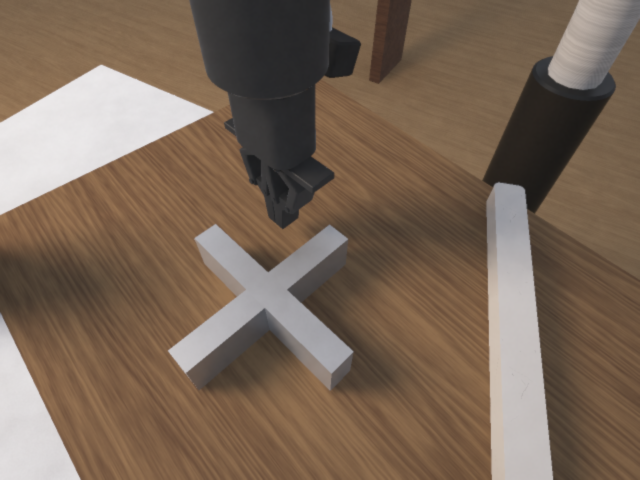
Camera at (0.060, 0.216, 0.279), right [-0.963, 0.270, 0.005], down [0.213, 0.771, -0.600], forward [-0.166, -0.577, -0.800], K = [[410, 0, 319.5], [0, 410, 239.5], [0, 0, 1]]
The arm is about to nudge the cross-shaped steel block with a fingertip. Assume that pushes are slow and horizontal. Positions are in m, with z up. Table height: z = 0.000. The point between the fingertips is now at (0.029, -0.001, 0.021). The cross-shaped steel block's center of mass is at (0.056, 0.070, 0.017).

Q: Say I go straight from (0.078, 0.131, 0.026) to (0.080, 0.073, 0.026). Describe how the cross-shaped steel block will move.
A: It slides, and turns clockwise by about 20° (seen from above).
